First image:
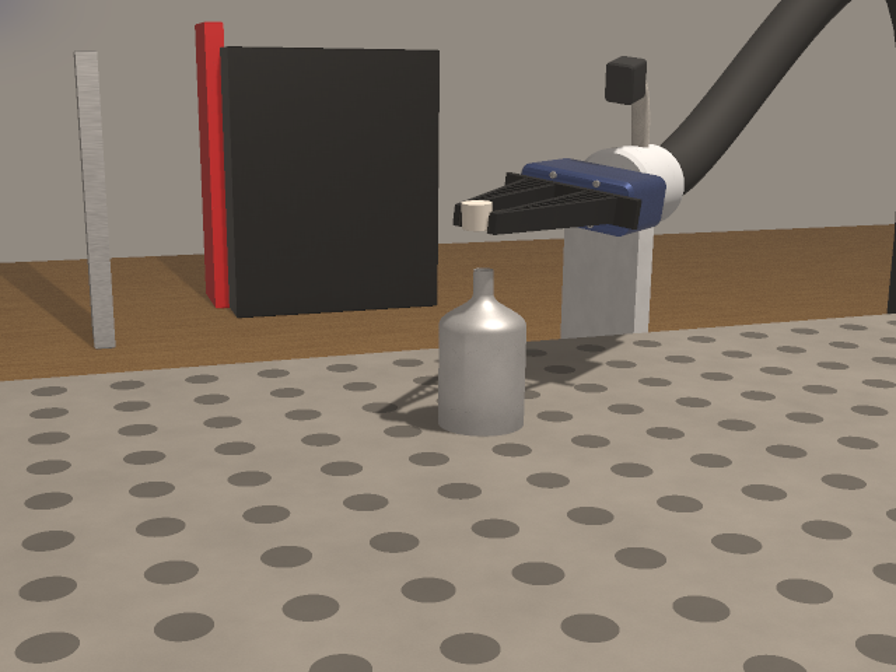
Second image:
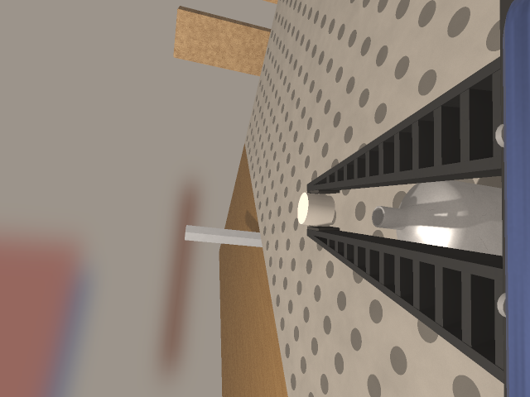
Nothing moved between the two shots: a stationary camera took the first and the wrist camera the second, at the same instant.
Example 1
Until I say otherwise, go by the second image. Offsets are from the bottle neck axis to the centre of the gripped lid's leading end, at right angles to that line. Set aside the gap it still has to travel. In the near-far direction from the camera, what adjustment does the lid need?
Move it nearer the camera.
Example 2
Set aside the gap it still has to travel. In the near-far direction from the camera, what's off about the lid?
It's too far from the camera.
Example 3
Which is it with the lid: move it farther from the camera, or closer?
Move it closer to the camera, 9.4 mm.
